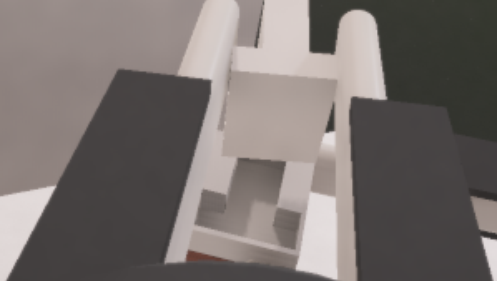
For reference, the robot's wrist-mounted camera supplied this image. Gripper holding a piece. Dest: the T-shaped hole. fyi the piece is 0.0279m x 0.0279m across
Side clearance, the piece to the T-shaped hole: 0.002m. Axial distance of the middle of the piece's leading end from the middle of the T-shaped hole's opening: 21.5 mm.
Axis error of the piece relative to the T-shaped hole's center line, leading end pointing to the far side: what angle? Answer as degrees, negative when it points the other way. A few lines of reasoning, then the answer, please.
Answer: Leading end at (270, 118)
30 mm back along its center line: (281, 58)
If it were straight, that would be at (282, 53)
The difference has a component of 4.3 px to the near side
At about 2.72 px/mm, that's 4.3 / 2.72 = 1.6 mm
Its tail end leans asin(1.6 / 30) = 3° that way, so its leading end points to the far side
Answer: +3

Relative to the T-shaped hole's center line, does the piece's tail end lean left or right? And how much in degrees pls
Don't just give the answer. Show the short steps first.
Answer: Leading end at (270, 118)
30 mm back along its center line: (281, 58)
If it were straight, that would be at (282, 53)
The difference has a component of 0.5 px left
At about 3.54 px/mm, that's 0.5 / 3.54 = 0.1 mm
Its tail end leans asin(0.1 / 30) = 0° that way
Answer: 0°

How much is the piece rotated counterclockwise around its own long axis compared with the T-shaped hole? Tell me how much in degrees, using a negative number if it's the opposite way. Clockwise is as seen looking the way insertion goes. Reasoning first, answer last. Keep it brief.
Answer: Across its leading end, its midline runs from (225, 114) to (314, 121)
Matched to the T-shaped hole, that would run from (226, 107) to (314, 128)
So it's rolled about 10° counterclockwise
Answer: +10

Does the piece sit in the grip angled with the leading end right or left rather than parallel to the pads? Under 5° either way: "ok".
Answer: ok

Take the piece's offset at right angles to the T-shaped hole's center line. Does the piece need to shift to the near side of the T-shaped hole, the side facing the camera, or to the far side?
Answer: near

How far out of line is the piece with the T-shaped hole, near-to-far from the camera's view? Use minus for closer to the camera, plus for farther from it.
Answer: +11.2 mm
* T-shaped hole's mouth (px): (254, 188)
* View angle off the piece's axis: 33°
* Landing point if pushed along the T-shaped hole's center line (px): (262, 157)
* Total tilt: 3°
